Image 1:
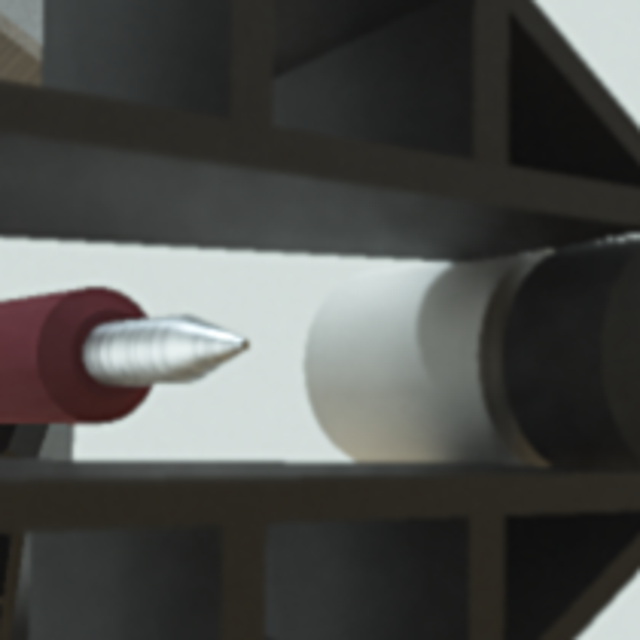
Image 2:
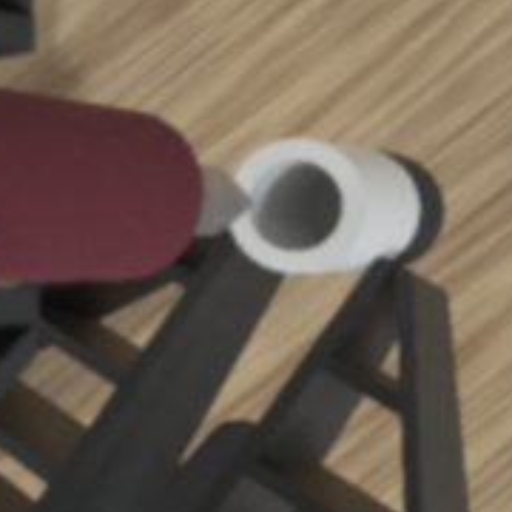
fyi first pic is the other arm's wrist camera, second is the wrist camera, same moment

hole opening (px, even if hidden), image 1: (381,368)
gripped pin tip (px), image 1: (245,344)
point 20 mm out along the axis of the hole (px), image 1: (200,375)
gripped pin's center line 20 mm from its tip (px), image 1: (106,354)
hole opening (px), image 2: (294,205)
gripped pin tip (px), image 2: (248,203)
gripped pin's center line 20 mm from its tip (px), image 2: (127,194)
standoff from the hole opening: 15.8 mm
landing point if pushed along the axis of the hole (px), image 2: (321,207)
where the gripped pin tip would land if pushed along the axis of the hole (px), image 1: (394,334)
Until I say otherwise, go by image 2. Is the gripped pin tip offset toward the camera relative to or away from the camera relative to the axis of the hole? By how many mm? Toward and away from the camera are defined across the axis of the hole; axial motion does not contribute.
2.3 mm toward
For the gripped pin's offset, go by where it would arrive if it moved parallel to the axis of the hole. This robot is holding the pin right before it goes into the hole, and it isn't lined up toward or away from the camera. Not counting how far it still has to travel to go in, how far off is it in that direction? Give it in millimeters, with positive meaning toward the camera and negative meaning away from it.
+2.3 mm
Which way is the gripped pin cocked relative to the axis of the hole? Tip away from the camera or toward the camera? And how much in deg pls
0°
